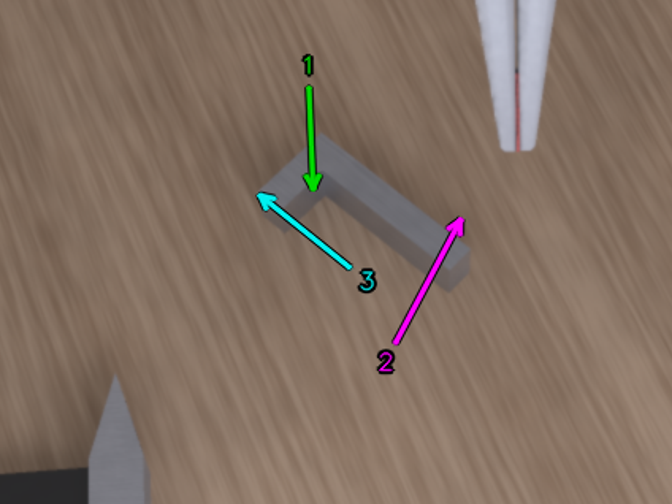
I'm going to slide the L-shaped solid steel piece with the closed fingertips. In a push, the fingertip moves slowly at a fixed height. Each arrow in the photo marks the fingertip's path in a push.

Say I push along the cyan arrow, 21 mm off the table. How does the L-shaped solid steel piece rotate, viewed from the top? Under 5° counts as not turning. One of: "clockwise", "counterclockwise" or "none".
clockwise
